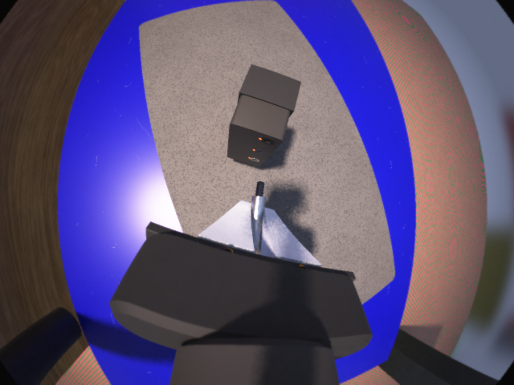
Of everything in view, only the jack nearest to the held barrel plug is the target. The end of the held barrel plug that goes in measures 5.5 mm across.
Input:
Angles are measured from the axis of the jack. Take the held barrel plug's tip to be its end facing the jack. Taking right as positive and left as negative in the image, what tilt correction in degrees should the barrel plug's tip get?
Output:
8°

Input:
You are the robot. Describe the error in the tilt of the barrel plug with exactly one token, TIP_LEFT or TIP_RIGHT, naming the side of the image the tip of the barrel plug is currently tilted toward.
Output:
TIP_LEFT

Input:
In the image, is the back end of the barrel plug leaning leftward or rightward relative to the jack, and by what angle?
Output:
Rightward, 8°

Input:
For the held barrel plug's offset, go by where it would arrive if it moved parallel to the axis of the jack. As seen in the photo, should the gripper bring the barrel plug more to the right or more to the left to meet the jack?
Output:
It should bring it more to the left.
